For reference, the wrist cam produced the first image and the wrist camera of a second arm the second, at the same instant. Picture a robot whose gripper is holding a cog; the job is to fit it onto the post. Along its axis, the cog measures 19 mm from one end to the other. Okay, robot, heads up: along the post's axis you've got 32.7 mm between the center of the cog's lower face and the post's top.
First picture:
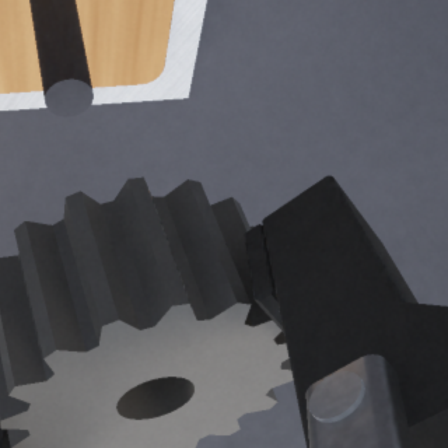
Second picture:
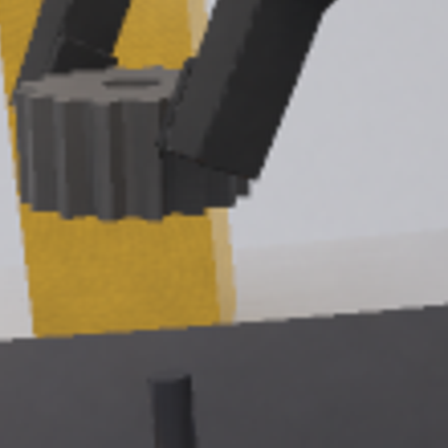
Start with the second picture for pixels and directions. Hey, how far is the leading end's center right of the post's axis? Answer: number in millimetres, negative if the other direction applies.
-2.5
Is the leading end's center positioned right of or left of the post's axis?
Left
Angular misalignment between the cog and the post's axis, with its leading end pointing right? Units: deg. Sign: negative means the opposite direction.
-4
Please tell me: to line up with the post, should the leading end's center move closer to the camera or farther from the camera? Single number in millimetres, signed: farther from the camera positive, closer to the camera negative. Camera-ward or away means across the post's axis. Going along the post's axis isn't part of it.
2.4
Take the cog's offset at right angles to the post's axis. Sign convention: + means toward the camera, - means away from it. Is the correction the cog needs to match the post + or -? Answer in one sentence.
The correction is -.
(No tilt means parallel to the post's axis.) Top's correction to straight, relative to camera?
6° away from the camera.
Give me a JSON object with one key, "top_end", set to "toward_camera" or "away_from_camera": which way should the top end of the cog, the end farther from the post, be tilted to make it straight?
{"top_end": "away_from_camera"}
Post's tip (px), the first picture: (69,98)
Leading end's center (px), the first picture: (119,282)
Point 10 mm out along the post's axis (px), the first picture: (77,148)
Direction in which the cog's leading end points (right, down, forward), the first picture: [-0.23, -0.83, 0.51]
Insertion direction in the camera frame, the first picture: [-0.15, -0.88, 0.44]
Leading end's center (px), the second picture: (135,193)
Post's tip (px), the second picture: (168,375)
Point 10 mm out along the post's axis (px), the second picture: (163,319)
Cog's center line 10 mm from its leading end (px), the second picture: (133,135)
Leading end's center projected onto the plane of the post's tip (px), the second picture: (155,380)
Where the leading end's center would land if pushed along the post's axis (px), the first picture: (87,106)
